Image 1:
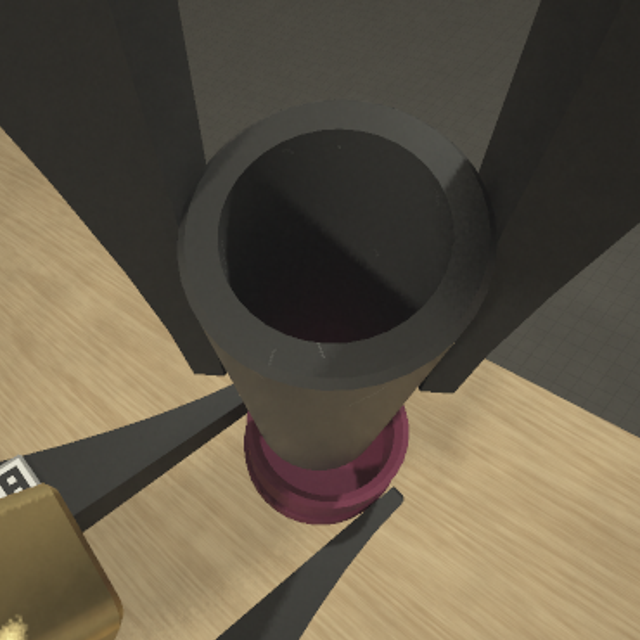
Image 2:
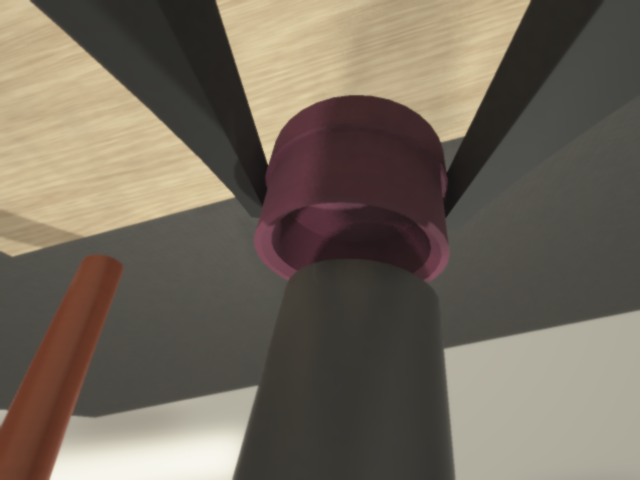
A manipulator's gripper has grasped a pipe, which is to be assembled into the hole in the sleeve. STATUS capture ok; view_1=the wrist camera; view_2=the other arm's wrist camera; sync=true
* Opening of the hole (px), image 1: [327, 426]
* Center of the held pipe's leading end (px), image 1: [318, 408]
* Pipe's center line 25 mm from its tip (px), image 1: [320, 383]
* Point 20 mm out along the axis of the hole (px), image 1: [335, 402]
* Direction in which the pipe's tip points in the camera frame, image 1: [0.09, 0.19, 0.98]
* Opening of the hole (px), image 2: [347, 259]
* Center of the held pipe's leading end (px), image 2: [359, 304]
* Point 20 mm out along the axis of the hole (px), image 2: [340, 344]
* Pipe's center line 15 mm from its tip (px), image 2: [352, 377]
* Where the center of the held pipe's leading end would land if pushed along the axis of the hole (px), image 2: [361, 256]
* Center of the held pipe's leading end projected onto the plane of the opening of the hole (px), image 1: [314, 421]
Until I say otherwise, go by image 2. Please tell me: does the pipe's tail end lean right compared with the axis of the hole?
No
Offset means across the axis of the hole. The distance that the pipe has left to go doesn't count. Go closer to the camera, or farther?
Farther.
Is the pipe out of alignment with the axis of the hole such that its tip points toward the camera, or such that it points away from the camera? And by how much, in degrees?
7° away
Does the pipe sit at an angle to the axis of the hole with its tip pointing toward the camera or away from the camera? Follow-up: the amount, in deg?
7° away
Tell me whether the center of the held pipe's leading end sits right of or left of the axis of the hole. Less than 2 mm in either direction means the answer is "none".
Right
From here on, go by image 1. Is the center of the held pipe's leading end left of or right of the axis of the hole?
Left
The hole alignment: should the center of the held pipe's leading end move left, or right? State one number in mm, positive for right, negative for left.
3.7
